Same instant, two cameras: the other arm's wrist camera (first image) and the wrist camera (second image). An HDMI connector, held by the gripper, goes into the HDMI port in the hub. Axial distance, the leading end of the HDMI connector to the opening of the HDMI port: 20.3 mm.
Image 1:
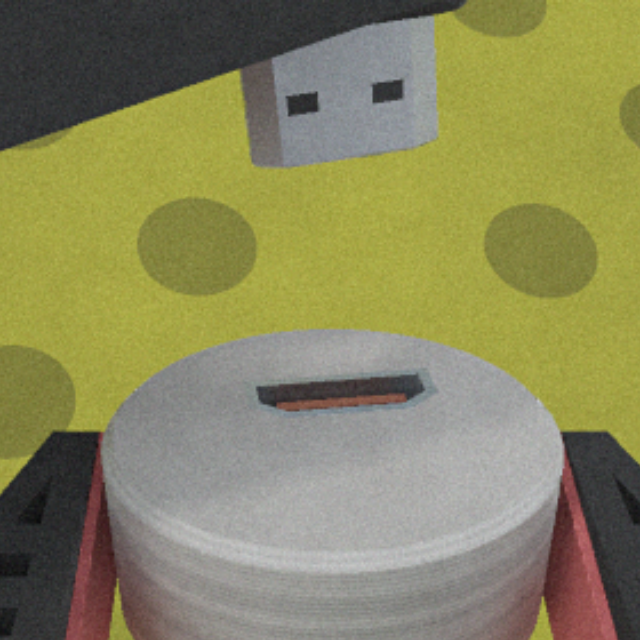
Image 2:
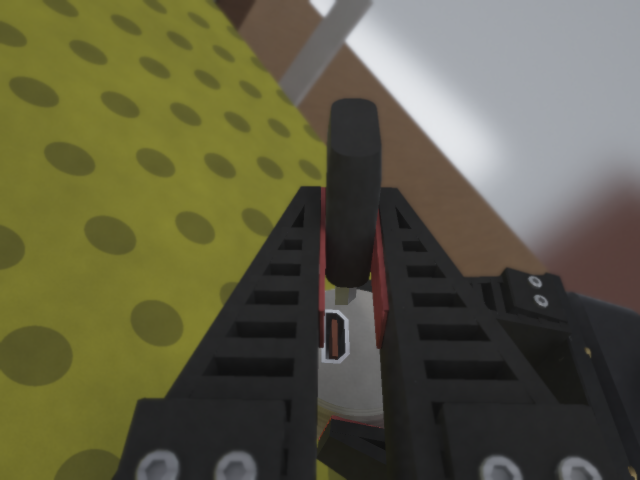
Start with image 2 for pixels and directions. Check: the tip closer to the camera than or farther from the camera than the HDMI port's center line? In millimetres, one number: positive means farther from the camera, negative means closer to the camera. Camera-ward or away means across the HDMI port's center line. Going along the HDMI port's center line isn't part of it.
0
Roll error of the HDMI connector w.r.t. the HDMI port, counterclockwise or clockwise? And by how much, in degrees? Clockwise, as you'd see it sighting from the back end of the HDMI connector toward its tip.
0°
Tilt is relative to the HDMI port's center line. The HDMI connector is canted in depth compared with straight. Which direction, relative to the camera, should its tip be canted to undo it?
Toward the camera
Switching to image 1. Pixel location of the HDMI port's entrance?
(341, 393)
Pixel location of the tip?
(345, 152)
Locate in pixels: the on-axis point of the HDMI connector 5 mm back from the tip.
(339, 81)
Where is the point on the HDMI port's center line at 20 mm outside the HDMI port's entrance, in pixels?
(345, 157)
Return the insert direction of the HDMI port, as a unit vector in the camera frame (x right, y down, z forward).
[0.02, 0.81, 0.59]
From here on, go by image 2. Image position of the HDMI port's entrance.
(335, 335)
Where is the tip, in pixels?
(344, 279)
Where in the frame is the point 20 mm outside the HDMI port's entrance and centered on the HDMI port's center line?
(344, 280)
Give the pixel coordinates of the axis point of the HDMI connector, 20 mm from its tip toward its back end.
(349, 214)
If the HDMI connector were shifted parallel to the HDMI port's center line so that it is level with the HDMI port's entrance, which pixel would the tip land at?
(335, 335)
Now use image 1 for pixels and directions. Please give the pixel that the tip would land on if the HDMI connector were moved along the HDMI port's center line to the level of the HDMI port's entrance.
(341, 393)
